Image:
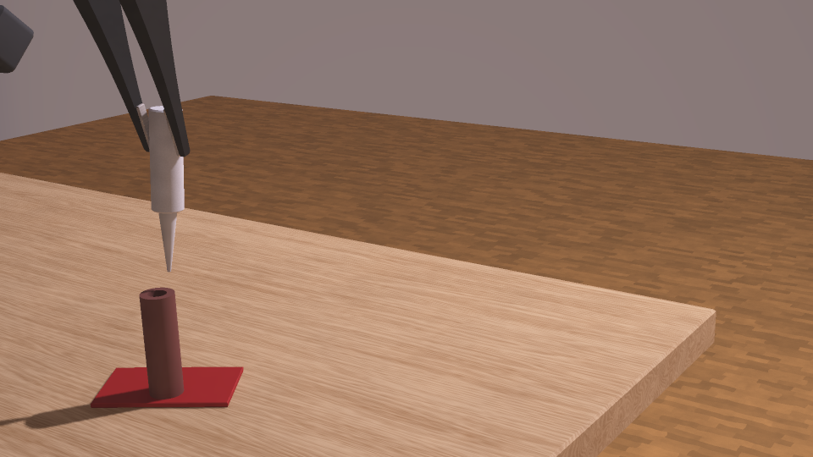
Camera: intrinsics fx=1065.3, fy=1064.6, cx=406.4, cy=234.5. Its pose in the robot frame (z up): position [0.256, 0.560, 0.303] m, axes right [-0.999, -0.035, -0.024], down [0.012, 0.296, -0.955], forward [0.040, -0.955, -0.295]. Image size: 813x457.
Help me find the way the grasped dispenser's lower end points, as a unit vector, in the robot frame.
[0.06, 0.03, -1.00]
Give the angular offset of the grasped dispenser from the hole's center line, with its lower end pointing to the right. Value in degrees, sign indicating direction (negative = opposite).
-4
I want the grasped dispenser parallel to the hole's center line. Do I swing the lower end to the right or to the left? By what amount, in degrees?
right, 4°
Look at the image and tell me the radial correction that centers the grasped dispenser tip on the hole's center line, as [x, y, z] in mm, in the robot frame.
[6.2, 10.2, 0.0]
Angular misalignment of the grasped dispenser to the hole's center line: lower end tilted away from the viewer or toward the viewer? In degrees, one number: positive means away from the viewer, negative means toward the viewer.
-1
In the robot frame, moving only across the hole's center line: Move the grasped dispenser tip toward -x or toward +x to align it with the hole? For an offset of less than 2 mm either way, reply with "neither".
+x
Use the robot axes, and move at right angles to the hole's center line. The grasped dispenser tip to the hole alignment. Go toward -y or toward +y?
+y
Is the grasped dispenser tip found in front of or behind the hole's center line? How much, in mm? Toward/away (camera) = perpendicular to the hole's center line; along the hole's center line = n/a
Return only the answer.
behind, 8.1 mm
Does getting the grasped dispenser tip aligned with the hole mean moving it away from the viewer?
no
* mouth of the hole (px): (157, 293)
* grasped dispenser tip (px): (169, 271)
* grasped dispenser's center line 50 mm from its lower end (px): (167, 195)
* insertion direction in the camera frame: [0.02, 0.96, 0.30]
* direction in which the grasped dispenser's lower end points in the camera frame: [-0.04, 0.96, 0.27]
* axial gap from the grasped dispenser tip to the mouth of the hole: 11.1 mm
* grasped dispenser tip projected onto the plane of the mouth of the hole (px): (170, 287)
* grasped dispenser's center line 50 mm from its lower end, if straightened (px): (162, 196)
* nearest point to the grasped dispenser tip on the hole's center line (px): (155, 276)
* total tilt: 4°
